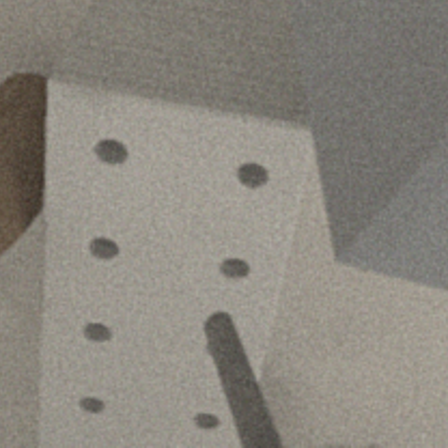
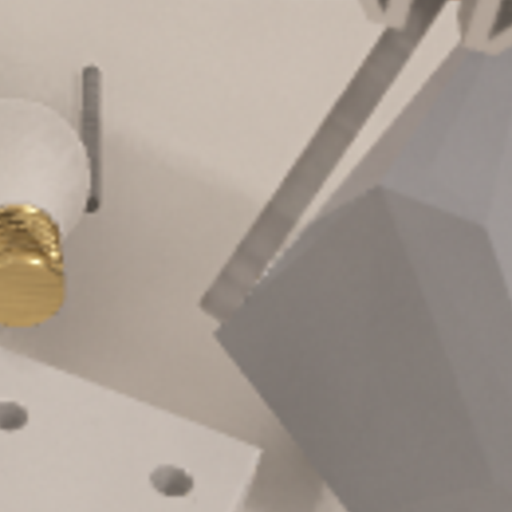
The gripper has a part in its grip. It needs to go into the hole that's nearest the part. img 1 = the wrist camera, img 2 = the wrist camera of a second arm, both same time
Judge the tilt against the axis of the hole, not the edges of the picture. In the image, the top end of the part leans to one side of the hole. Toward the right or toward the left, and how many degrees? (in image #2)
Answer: Toward the right, 20°
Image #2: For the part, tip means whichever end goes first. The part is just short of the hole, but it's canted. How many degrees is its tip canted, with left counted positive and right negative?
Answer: +20°
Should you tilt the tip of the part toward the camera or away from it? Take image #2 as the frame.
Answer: away
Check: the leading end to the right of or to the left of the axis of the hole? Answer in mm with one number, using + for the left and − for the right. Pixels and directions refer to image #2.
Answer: 0.4
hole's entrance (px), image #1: (251, 176)
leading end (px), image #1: (218, 325)
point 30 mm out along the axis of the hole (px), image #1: (221, 325)
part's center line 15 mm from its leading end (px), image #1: (238, 380)
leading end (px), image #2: (212, 313)
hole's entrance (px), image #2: (171, 480)
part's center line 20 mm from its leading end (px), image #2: (304, 180)
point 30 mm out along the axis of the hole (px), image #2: (216, 313)
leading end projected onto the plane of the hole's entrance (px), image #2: (168, 480)
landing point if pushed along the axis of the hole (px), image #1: (249, 176)
